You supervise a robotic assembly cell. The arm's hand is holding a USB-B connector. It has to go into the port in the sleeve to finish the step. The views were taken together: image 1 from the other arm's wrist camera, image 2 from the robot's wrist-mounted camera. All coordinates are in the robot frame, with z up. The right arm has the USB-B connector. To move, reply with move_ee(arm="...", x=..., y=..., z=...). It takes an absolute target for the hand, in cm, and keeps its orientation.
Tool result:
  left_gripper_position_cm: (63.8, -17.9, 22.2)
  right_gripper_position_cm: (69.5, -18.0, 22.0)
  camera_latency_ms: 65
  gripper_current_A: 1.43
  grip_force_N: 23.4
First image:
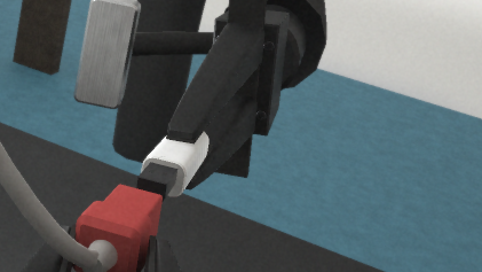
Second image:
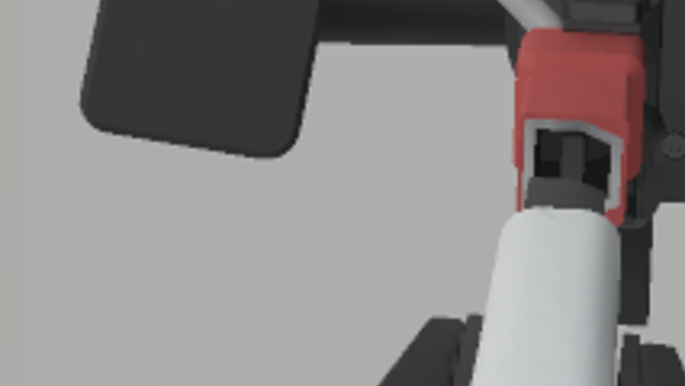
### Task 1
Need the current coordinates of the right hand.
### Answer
(69.5, -18.0, 22.0)

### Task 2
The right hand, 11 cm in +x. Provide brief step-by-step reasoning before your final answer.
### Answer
Now at (69.5, -18.0, 22.0)
Move by (11.0, 0.0, 0.0)
x: 69.5 + 11.0 = 80.5
y: -18.0 + 0.0 = -18.0
z: 22.0 + 0.0 = 22.0
So: move_ee(arm="right", x=80.5, y=-18.0, z=22.0)
